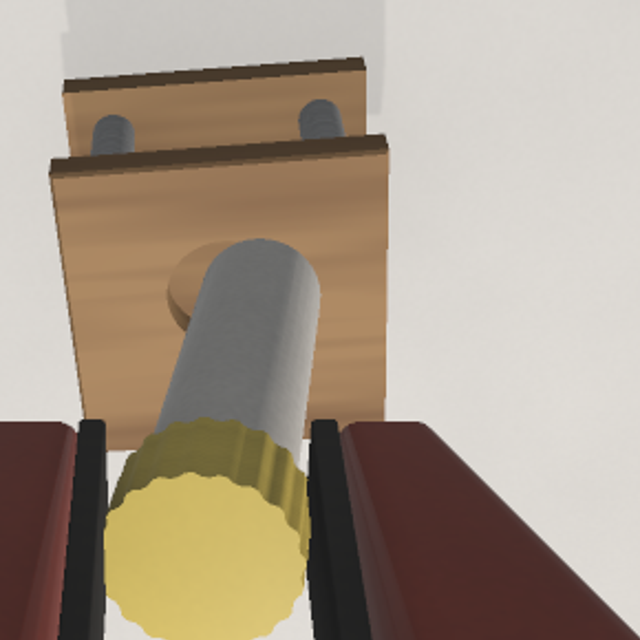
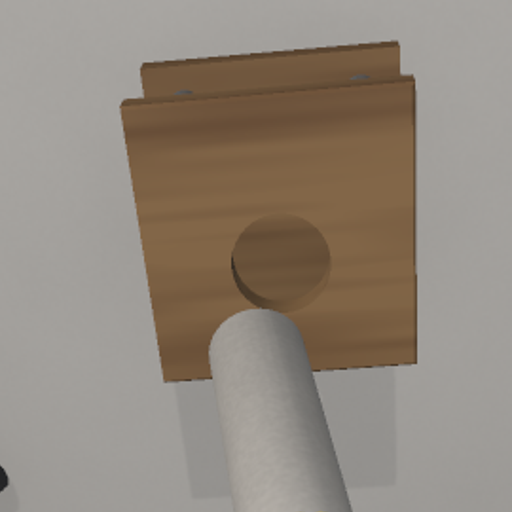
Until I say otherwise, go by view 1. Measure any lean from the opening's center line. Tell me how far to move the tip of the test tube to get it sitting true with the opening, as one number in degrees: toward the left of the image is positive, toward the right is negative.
7°

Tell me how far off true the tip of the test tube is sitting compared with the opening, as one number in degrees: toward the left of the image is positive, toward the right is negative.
-7°

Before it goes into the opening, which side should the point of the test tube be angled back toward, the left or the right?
It should be angled back toward the left.

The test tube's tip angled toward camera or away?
away

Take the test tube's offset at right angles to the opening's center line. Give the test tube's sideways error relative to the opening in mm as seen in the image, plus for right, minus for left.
+3.8 mm

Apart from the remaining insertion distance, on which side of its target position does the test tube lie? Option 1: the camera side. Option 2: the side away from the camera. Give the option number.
1

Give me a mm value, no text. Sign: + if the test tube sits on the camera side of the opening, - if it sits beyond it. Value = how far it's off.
6.3

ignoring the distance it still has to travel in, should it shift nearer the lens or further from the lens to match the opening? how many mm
further from the lens, 6.3 mm
